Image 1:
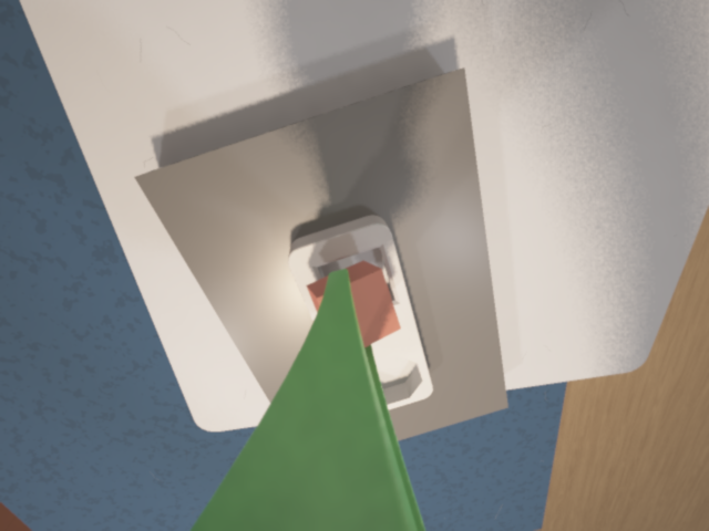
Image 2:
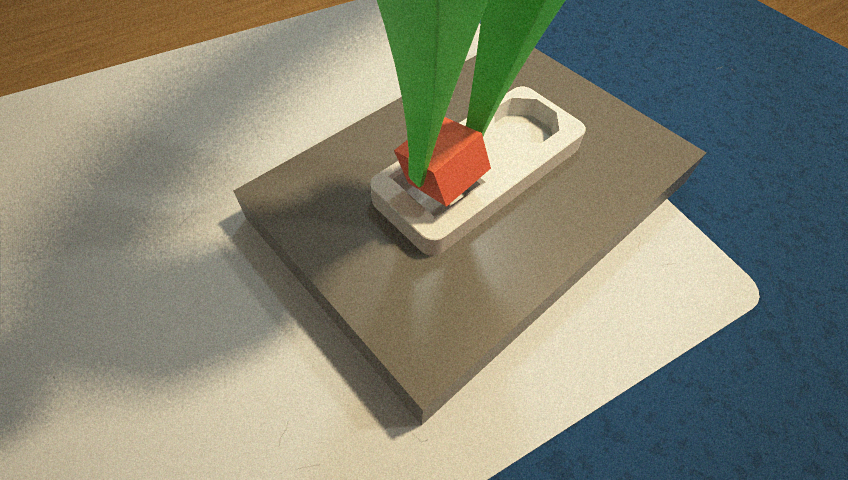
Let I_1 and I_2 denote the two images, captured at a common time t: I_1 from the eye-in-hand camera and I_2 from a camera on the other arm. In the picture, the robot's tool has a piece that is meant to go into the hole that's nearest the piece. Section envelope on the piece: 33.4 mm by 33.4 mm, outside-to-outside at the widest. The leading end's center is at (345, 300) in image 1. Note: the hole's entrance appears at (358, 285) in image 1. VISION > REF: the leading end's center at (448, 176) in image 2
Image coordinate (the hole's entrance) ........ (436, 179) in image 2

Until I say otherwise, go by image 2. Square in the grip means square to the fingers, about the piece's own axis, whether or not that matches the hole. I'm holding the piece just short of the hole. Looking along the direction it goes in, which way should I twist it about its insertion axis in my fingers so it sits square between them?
Counterclockwise

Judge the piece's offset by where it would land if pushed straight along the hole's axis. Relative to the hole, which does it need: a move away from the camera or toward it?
away

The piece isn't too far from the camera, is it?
No, it isn't.

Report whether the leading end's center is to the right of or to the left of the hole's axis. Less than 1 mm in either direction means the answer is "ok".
right

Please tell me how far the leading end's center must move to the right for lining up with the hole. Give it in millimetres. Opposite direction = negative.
-6.5

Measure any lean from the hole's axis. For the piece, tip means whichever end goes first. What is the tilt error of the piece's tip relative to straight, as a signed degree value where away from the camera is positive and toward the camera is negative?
-6°

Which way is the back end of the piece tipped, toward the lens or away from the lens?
Away from the lens

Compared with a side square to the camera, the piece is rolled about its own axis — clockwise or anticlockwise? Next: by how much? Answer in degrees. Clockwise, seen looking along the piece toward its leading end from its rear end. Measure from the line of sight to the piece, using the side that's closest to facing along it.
anticlockwise, 29°

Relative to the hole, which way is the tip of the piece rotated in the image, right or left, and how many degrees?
Right, 19 degrees
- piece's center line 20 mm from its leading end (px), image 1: (358, 311)
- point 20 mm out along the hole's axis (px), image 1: (362, 304)
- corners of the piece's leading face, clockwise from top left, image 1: (305, 285), (363, 260), (381, 313), (328, 340)
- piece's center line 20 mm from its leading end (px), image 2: (438, 148)
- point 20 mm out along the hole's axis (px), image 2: (438, 154)
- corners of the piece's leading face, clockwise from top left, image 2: (408, 183), (450, 148), (491, 168), (446, 206)
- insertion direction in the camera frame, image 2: [-0.02, 0.56, 0.83]
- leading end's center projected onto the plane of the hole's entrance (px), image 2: (447, 187)
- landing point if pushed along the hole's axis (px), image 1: (344, 291)
